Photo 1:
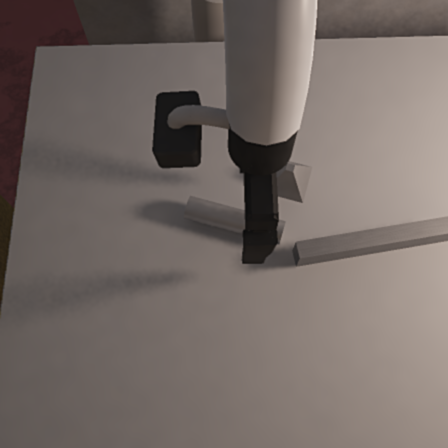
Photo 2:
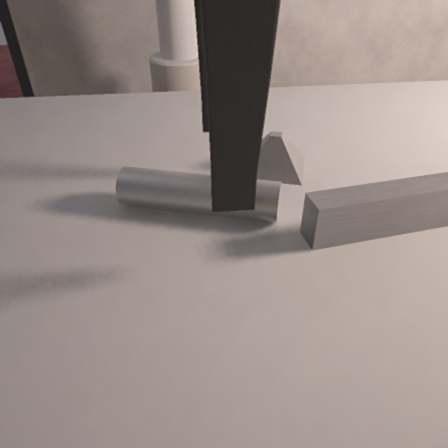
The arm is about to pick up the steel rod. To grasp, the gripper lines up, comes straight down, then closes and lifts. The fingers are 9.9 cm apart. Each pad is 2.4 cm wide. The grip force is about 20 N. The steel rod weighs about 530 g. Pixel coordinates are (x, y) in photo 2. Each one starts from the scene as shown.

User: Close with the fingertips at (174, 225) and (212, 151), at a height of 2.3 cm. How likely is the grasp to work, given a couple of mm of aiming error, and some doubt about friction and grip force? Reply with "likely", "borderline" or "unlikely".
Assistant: unlikely

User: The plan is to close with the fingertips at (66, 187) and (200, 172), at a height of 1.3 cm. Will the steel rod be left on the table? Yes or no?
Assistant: Yes

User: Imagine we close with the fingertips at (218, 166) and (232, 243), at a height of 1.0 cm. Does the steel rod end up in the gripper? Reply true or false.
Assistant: true

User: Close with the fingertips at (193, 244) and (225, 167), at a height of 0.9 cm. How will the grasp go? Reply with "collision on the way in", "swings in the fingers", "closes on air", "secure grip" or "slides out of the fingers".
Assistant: secure grip

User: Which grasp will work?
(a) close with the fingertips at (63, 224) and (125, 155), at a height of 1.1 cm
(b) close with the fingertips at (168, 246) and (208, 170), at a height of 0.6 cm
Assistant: (b)

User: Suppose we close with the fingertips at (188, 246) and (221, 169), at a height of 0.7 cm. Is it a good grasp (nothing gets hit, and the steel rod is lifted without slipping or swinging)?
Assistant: Yes.

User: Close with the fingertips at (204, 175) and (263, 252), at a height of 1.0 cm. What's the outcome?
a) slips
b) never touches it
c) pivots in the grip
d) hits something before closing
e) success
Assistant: e

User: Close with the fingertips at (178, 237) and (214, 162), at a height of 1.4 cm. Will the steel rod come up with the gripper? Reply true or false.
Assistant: true
